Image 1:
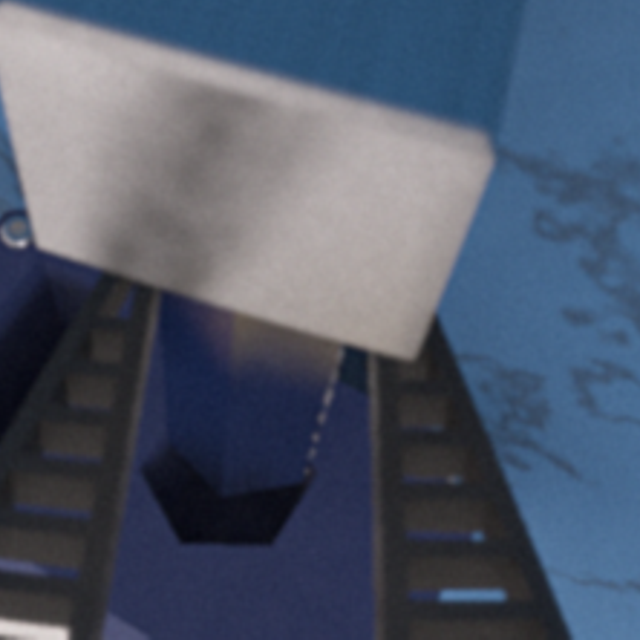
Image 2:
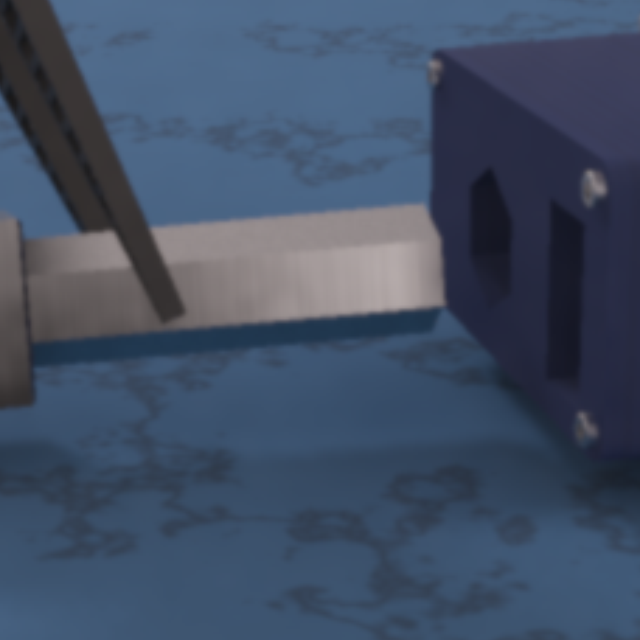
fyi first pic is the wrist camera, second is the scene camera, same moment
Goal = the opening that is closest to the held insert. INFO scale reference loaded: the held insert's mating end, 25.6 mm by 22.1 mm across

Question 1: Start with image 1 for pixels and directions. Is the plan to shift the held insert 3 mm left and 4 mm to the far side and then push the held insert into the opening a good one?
Not yet. That move goes the wrong way. Roll the held insert 13° clockwise, as seen from its rear end. Move the held insert 3 mm left and 4 mm to the near side. Then slide it straight in.
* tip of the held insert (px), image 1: x=247, y=424
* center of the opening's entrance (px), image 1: x=228, y=472
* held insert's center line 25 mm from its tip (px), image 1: x=254, y=366
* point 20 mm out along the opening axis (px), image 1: x=228, y=433
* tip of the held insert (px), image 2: x=427, y=268
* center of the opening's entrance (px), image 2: x=489, y=238
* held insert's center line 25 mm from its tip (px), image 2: x=301, y=279
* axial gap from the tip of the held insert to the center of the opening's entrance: 12 mm
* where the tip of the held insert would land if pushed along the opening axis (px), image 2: x=488, y=263
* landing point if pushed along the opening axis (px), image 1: x=246, y=448
